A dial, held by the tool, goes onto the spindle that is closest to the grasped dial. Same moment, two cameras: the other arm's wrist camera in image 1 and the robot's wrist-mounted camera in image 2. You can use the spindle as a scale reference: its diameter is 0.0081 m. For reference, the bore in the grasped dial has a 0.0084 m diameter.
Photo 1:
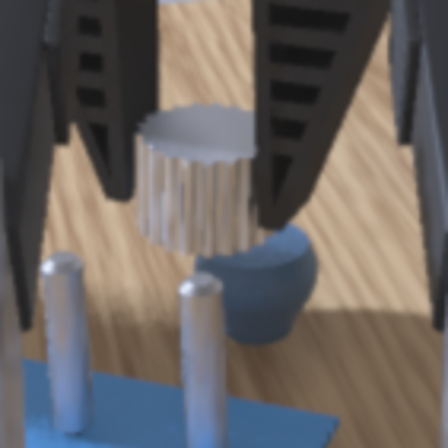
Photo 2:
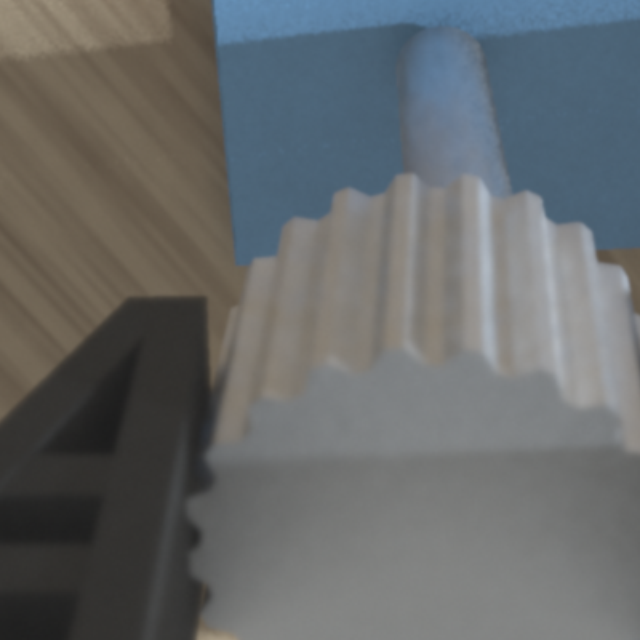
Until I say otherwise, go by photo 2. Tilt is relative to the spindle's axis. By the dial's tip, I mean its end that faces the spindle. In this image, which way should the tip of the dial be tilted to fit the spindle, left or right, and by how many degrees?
Left, 3 degrees
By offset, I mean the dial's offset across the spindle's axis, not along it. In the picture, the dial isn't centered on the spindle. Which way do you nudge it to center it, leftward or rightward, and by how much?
Rightward, 3 mm
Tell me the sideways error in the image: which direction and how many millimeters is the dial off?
Left, 3 mm
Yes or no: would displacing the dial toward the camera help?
No
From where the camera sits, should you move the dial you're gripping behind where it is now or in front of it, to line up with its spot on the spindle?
Behind
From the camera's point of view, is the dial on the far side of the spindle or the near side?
The near side
